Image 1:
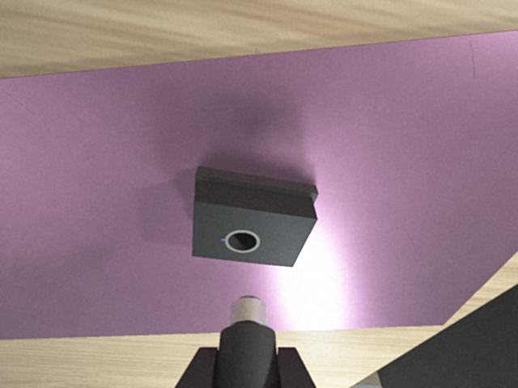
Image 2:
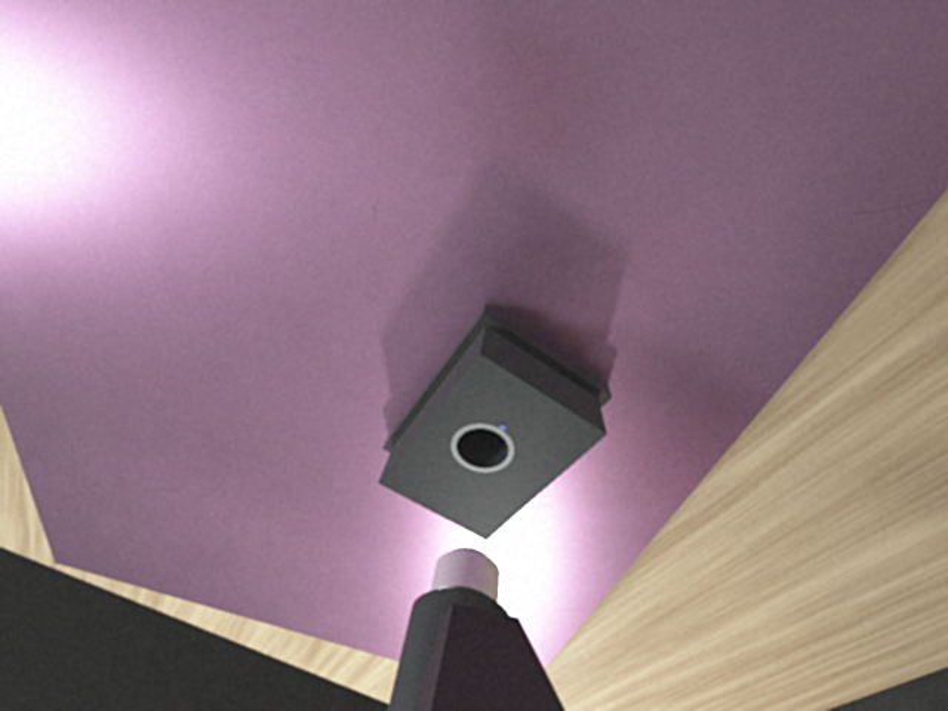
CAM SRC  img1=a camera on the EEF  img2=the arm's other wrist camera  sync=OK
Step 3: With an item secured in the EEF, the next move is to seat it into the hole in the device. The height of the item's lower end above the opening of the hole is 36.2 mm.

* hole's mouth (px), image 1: (242, 241)
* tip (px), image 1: (248, 301)
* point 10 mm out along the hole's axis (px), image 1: (241, 256)
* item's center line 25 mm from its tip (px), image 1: (247, 367)
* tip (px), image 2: (468, 561)
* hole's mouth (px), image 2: (482, 448)
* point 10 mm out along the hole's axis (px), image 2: (479, 471)
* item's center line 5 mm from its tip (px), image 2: (466, 580)
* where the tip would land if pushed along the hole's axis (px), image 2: (482, 461)
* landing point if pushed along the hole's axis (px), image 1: (250, 239)

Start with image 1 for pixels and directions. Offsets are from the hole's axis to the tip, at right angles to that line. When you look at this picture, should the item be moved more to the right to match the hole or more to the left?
left

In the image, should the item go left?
Yes

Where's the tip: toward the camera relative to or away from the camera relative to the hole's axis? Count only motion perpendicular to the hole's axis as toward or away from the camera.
toward

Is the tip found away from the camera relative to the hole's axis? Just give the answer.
no

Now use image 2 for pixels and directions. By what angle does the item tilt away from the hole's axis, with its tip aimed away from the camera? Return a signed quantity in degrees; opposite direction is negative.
-1
